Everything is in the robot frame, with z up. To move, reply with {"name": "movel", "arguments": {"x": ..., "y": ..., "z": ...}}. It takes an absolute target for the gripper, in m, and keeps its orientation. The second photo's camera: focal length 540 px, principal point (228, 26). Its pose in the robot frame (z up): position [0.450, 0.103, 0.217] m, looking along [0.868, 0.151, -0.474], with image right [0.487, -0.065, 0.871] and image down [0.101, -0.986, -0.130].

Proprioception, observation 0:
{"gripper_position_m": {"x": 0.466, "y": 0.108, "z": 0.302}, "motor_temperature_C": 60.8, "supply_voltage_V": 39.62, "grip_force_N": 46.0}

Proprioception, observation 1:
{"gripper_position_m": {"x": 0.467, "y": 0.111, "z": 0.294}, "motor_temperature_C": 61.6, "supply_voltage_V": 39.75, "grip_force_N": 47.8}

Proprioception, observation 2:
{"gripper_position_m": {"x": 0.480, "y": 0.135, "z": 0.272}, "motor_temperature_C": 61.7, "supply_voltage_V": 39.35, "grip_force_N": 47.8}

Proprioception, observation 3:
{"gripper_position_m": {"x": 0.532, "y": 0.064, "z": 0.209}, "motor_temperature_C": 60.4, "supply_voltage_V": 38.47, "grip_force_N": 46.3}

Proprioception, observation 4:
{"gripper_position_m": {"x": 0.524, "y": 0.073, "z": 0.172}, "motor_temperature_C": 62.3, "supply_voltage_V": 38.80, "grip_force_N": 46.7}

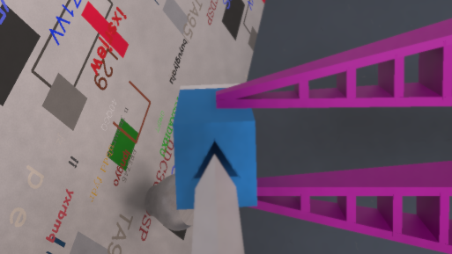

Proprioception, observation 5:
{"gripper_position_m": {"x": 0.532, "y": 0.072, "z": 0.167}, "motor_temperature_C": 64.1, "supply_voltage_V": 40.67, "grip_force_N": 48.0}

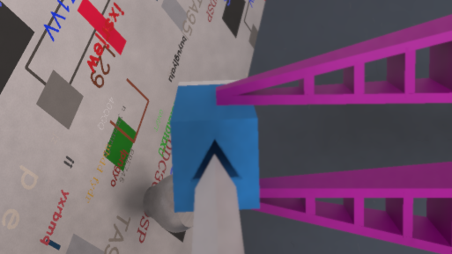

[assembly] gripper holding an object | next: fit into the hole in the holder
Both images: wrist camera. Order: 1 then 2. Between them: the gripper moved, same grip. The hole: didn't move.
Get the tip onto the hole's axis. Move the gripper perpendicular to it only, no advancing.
{"name": "movel", "arguments": {"x": 0.532, "y": 0.072, "z": 0.167}}

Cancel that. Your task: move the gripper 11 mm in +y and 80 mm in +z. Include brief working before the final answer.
Now at {"x": 0.532, "y": 0.072, "z": 0.167}
Move by {"x": 0.000, "y": 0.011, "z": 0.080}
x: 0.532 + 0.000 = 0.532
y: 0.072 + 0.011 = 0.083
z: 0.167 + 0.080 = 0.247
=> {"name": "movel", "arguments": {"x": 0.532, "y": 0.083, "z": 0.247}}
